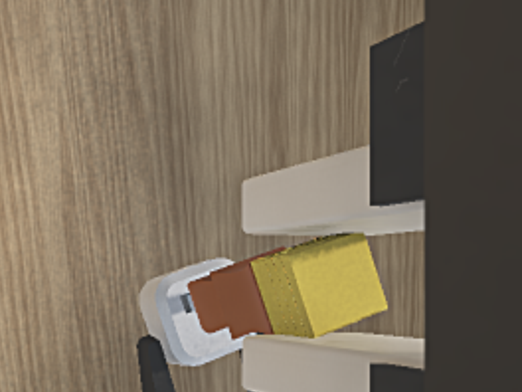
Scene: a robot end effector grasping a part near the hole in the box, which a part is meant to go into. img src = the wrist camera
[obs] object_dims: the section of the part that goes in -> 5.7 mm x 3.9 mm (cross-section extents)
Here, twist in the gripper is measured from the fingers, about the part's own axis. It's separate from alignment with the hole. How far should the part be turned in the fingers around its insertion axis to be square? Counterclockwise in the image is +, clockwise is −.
-19°

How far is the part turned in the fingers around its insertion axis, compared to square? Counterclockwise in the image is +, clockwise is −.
19°

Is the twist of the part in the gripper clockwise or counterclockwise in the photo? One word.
counterclockwise
